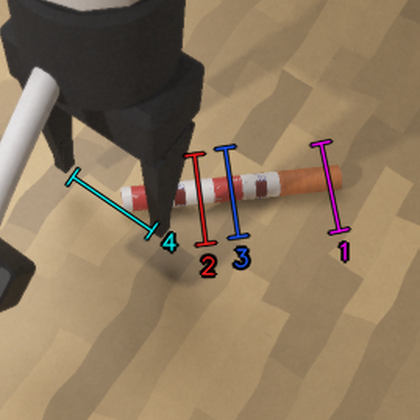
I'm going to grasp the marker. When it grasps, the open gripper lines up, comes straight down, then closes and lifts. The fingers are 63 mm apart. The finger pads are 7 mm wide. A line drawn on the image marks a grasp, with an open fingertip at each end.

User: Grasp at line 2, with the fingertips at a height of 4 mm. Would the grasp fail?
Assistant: No
